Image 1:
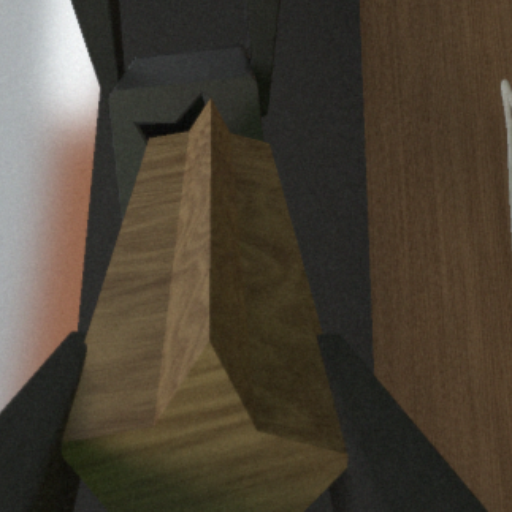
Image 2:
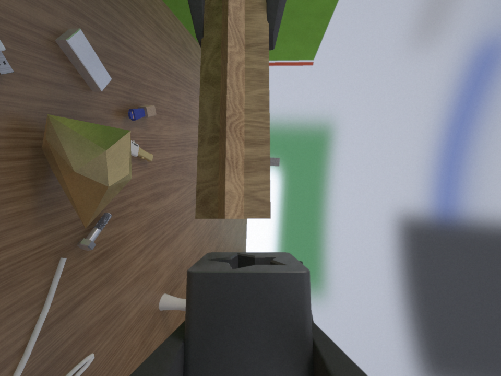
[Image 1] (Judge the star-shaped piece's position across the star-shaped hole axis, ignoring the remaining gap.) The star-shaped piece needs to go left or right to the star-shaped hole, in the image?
Left
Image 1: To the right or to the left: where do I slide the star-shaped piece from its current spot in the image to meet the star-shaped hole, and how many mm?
To the left, 7 mm
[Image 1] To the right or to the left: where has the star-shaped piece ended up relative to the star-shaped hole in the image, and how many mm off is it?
To the right, 7 mm
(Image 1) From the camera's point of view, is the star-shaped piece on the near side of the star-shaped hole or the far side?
The near side.
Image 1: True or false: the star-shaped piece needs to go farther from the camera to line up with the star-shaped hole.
True
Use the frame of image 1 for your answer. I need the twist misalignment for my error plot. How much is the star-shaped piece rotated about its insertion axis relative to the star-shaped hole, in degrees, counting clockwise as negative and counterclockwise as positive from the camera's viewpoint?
9.4°
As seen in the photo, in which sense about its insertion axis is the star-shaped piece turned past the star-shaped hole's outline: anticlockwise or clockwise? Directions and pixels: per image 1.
anticlockwise
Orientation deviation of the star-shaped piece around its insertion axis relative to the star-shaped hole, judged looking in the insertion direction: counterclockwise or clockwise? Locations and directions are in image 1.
counterclockwise
